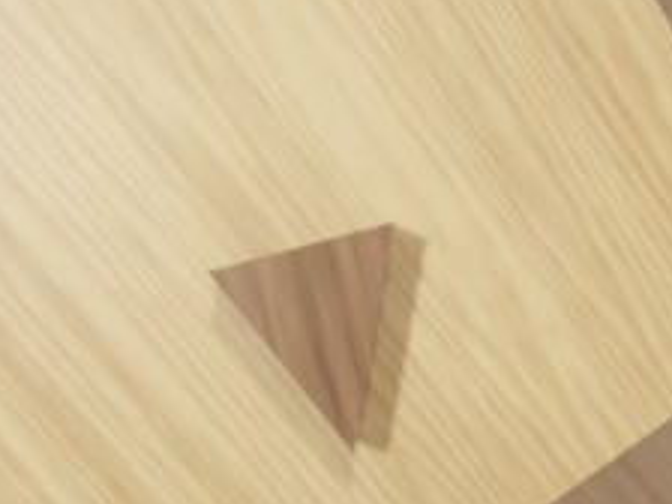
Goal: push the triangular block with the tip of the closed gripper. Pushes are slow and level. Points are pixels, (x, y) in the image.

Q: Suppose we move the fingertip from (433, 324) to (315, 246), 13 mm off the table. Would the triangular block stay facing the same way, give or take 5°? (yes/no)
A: no
